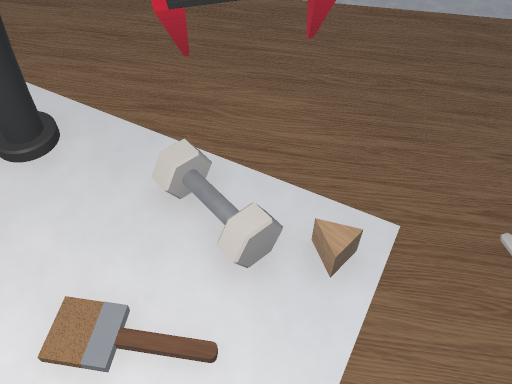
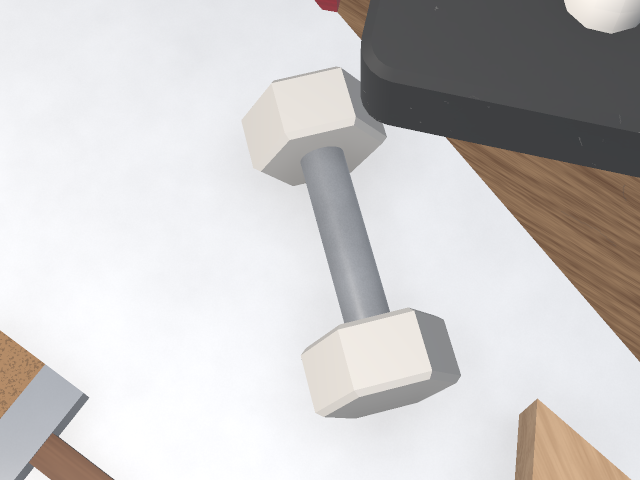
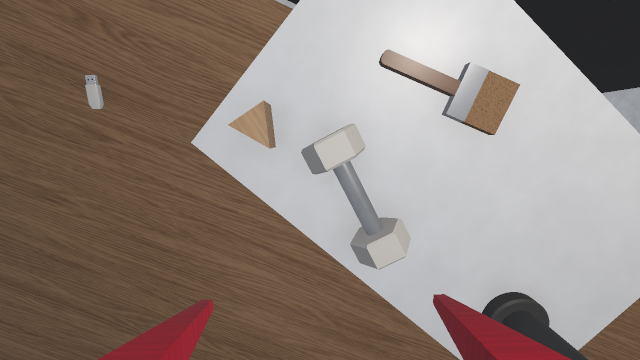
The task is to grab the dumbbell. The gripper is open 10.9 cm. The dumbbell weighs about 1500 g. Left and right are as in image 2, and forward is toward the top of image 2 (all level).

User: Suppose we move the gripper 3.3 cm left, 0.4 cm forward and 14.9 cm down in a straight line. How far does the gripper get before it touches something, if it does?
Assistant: All the way
